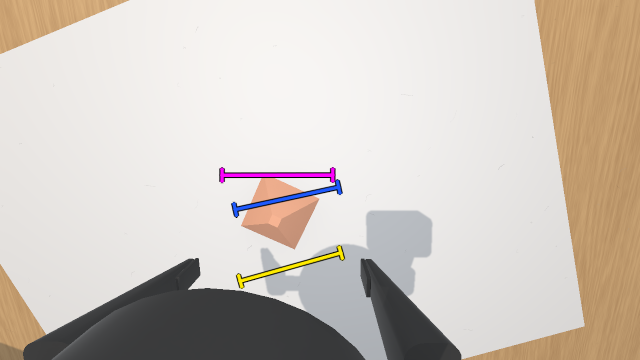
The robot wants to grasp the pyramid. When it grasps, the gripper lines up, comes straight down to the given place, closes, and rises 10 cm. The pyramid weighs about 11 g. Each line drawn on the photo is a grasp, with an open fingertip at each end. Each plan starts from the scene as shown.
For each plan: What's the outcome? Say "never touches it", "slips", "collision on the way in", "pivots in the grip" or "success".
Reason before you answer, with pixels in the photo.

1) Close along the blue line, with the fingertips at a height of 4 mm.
Open fingertips: [235, 209] and [338, 187]
Way in: clear.
The fingers overlap it by 13 mm from their tips.
They meet a corner or a slope.
That's too steep for friction to hold.
Answer: slips

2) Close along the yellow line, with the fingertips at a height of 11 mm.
Open fingertips: [240, 281] and [340, 252]
Way in: clear.
Between the pads: nothing. They close 19 mm to the side of it.
Answer: never touches it
